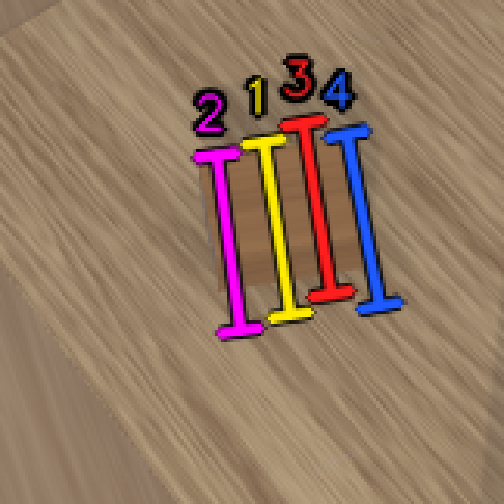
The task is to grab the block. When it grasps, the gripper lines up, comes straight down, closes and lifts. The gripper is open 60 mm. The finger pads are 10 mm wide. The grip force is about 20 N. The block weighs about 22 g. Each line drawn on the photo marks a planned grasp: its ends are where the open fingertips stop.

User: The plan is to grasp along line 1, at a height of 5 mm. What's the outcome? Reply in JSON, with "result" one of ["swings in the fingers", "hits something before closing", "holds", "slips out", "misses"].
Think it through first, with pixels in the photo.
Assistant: Open fingertips: (263, 142) and (290, 315)
Way in: clear.
The fingers overlap it by 18 mm from their tips.
Width at the pads: 33 mm
Once gripped, the pads press on it head-on.
Weight: about 22 g
Center of mass: (282, 214), 2 mm horizontally from the middle of where it's gripped
The pads can hold that.
Answer: {"result": "holds"}
